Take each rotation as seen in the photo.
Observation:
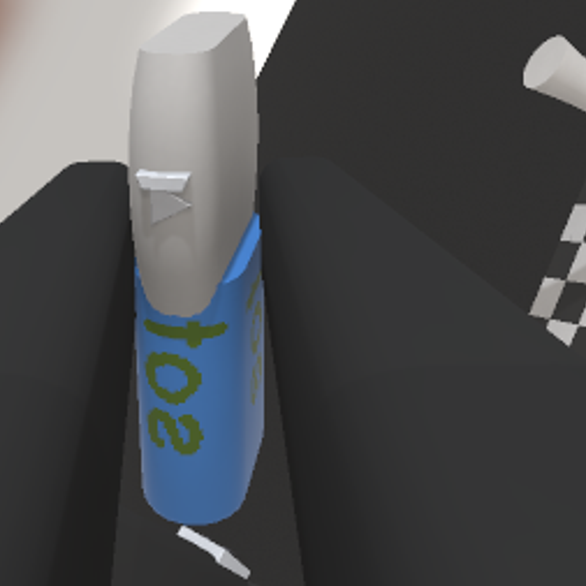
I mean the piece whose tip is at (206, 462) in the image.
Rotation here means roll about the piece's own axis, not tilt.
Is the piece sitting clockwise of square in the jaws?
yes
